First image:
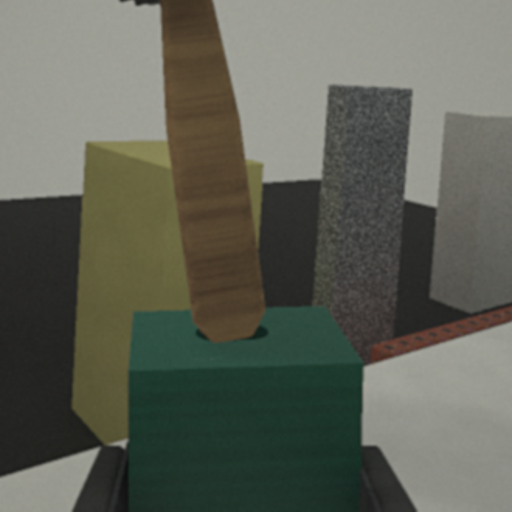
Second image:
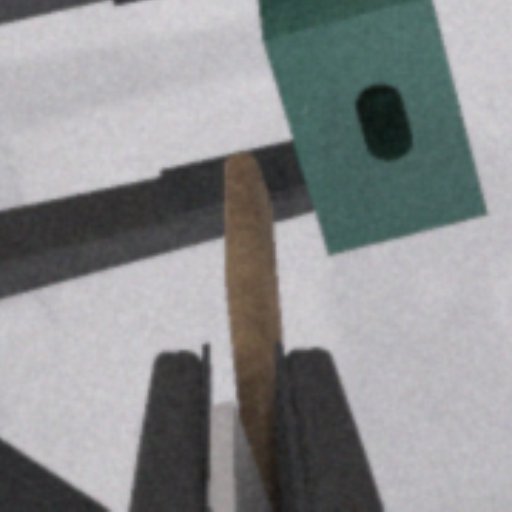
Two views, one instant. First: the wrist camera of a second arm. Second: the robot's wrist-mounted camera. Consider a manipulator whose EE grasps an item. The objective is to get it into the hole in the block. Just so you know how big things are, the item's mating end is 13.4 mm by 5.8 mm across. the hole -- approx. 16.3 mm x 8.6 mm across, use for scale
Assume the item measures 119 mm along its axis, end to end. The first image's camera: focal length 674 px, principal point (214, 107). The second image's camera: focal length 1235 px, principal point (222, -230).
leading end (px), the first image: (232, 336)
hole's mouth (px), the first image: (231, 332)
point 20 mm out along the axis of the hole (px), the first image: (232, 243)
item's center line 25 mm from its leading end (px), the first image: (213, 202)
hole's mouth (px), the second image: (384, 122)
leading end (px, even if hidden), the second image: (247, 177)
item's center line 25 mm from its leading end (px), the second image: (251, 255)
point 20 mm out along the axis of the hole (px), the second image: (402, 190)
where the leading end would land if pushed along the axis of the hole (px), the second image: (245, 144)
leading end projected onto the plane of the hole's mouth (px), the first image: (231, 388)
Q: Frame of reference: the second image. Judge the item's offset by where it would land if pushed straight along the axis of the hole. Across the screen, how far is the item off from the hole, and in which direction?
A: 25.3 mm to the left
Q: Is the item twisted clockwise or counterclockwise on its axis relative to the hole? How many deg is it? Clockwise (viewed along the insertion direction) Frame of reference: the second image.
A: counterclockwise, 2 degrees
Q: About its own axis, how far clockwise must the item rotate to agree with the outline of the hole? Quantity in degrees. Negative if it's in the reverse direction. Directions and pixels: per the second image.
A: +2
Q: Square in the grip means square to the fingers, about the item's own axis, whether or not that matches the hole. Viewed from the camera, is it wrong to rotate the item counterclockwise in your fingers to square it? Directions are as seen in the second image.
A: Yes
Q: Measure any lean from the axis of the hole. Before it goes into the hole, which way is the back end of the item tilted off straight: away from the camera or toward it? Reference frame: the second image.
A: The back end is tilted 8° toward the camera.
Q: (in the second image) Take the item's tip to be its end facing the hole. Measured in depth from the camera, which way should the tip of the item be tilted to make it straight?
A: Toward the camera
